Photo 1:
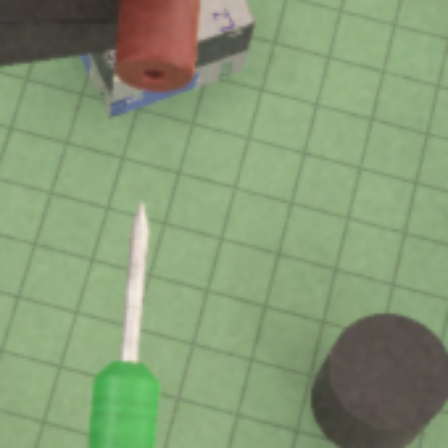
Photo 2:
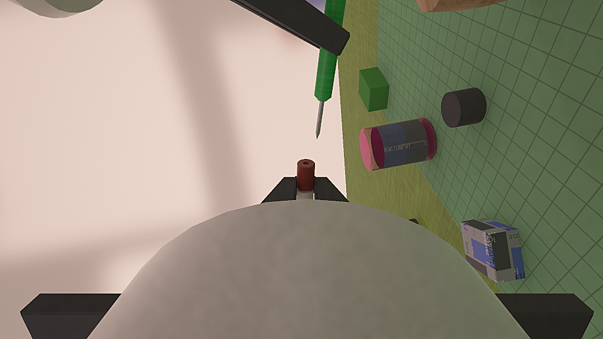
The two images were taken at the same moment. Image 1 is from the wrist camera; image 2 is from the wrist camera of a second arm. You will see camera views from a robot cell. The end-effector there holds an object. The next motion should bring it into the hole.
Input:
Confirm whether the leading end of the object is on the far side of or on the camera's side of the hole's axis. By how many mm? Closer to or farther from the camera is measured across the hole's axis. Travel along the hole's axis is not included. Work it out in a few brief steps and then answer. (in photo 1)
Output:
Photo 1: tip at [141, 202], hole at [153, 76]
Photo 2: tip at [316, 138], hole at [306, 162]
Let g be the gap along the axis, d the offset away from photo 1's camera, and s the offset to the right in photo 1
s ≈ 0.0 mm
In photo 1 it looks 13.2 mm out along the axis: 0.91 g + 0.41 d = 13.2
In photo 2 it looks 4.6 mm across the axis (right is positive): 0.99 d - 0.16 s = 4.6
Solving: g = 12.4 mm, d = 4.6 mm
Answer: Far side, 4.6 mm
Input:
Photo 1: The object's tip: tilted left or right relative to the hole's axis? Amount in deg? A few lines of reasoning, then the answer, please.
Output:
Tip at [141, 202]
20 mm back along its center line: [126, 382]
If it were straight, that would be at [125, 379]
The difference has a component of 1.4 px right
At about 9.08 px/mm, that's 1.4 / 9.08 = 0.2 mm
Its back end leans asin(0.2 / 20) = 1° that way, so its tip points left
Answer: Left, 1°
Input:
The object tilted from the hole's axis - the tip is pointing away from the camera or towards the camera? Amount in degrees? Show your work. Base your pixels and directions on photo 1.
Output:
Tip at [141, 202]
20 mm back along its center line: [126, 382]
If it were straight, that would be at [125, 379]
The difference has a component of 3.0 px away from the camera
At about 1.78 px/mm, that's 3.0 / 1.78 = 1.7 mm
Its back end leans asin(1.7 / 20) = 5° that way, so its tip points towards the camera
Answer: Towards, 5°
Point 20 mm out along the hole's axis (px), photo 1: [137, 256]
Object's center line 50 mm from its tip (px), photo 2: [333, 15]
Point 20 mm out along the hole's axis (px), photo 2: [307, 123]
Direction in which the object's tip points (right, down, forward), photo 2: [-0.10, 0.87, 0.49]
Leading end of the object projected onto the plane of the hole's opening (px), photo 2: [315, 162]
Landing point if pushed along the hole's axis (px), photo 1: [151, 94]
